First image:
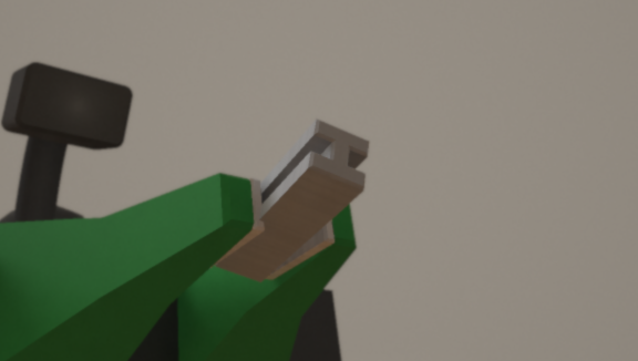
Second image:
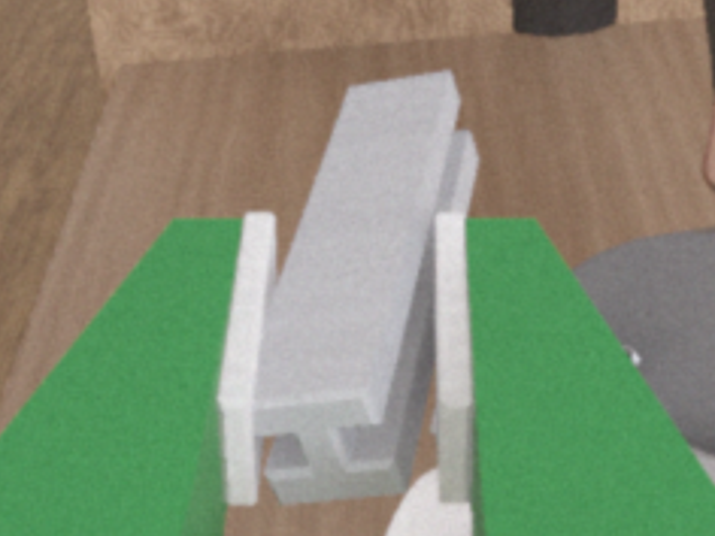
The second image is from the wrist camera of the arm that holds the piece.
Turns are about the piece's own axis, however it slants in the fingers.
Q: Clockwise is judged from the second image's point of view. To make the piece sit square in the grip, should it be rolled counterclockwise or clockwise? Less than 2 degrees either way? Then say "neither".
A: Clockwise
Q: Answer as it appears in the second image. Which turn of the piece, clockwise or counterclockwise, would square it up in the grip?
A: Clockwise
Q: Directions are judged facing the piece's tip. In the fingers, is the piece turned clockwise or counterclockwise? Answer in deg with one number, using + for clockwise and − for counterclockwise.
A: 16
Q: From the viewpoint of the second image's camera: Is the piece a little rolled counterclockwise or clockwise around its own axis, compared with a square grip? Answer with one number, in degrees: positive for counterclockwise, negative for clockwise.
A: 16
